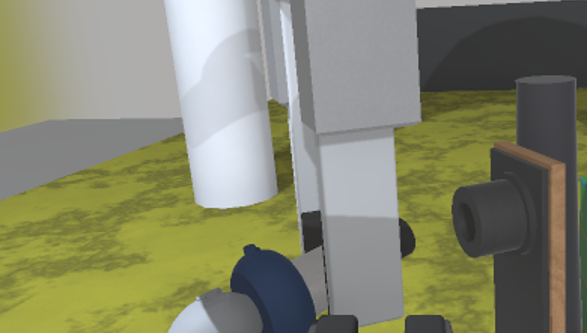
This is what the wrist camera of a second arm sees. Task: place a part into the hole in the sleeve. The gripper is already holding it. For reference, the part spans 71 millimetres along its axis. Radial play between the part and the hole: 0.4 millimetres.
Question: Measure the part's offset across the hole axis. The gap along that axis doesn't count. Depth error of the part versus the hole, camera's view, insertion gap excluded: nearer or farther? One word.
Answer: nearer
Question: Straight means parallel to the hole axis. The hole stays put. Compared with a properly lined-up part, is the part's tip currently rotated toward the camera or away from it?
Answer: The tip is rotated 15° away from the camera.
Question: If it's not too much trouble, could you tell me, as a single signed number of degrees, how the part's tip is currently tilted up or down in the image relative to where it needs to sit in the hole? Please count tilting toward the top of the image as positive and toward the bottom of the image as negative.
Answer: +14°
